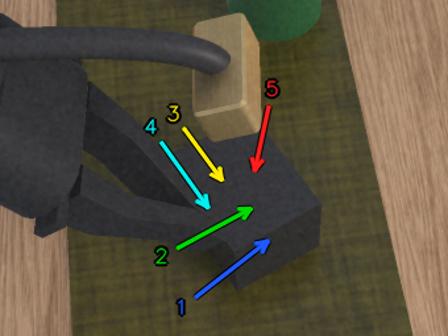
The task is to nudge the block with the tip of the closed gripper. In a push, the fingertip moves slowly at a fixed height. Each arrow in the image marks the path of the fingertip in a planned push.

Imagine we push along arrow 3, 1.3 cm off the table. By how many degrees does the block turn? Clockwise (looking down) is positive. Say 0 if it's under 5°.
0
